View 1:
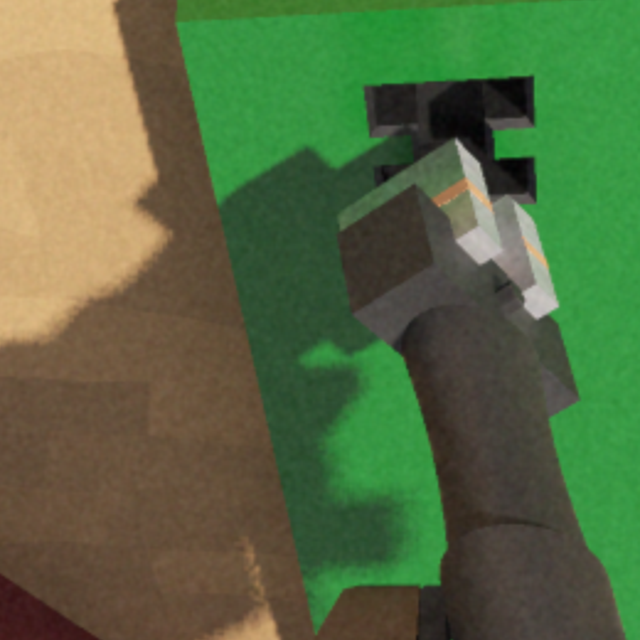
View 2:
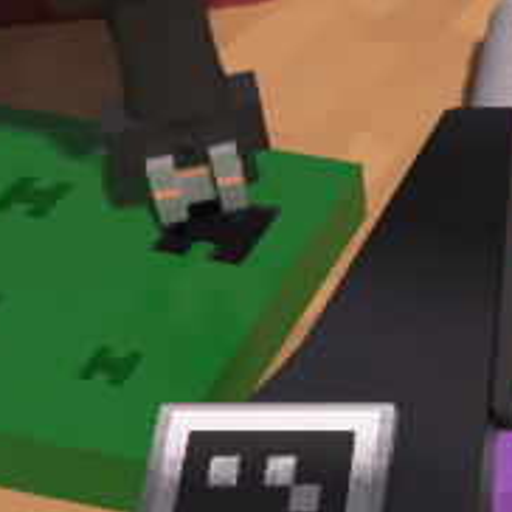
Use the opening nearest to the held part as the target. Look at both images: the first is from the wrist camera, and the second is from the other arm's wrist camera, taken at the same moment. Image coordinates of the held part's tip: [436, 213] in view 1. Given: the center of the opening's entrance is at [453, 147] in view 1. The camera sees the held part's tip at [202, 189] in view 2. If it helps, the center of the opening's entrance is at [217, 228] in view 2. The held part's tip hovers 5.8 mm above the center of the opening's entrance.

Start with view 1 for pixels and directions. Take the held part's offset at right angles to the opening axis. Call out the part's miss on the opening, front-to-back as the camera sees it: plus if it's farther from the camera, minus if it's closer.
+3 mm
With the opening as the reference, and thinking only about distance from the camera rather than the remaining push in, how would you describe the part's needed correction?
Closer to the camera
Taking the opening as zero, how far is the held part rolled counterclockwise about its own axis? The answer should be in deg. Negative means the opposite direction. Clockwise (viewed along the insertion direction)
32
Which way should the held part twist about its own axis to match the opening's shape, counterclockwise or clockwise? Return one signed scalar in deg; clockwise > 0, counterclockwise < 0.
32
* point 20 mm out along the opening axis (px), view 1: [465, 300]
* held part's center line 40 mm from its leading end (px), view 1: [520, 554]
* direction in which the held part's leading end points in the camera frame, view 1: [-0.21, -0.80, 0.56]
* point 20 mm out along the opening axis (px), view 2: [201, 126]
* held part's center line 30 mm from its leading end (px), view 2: [164, 42]
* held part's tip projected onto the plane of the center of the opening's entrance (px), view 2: [206, 218]
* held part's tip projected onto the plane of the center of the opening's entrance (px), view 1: [433, 172]
